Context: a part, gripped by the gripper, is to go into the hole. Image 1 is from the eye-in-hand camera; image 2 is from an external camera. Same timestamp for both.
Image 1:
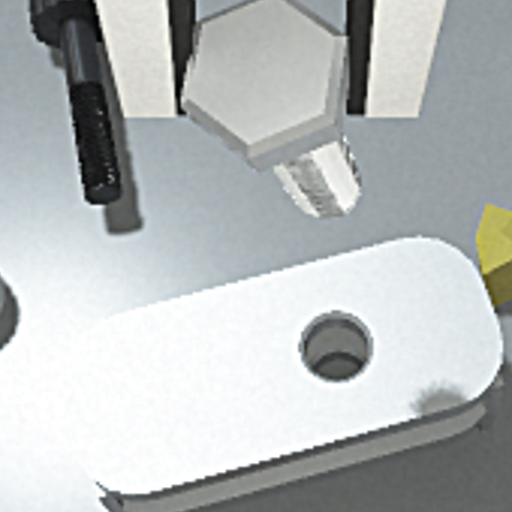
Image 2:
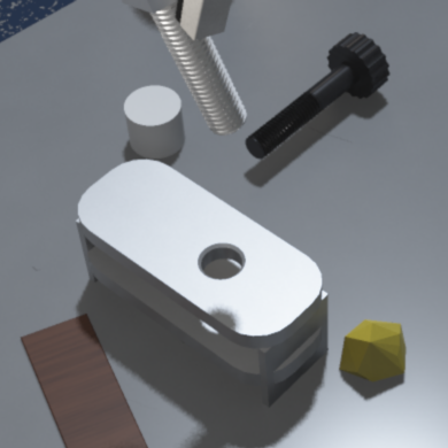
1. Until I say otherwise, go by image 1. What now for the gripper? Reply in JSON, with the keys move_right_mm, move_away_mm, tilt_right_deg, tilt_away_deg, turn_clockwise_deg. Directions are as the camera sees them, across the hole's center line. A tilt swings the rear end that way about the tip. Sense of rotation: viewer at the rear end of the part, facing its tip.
{"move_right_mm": -0.7, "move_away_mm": -6.9, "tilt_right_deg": 6, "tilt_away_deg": 14, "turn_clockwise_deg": 0}

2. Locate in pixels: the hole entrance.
(336, 346)

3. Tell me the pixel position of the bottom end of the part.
(326, 184)

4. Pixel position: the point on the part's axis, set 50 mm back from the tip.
(279, 99)

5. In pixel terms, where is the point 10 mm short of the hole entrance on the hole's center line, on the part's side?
(334, 329)

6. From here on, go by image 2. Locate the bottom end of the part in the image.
(228, 120)

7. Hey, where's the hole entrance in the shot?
(221, 261)

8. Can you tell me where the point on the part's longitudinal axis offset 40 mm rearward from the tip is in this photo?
(179, 22)

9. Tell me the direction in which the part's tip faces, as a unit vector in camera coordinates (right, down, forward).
[0.27, 0.51, 0.82]

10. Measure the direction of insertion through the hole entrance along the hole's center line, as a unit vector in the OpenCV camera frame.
[0.02, 0.59, 0.81]

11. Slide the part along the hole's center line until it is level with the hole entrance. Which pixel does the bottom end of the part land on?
(239, 252)

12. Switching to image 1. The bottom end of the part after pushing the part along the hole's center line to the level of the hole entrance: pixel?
(337, 314)

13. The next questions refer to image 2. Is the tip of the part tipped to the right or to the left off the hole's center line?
right
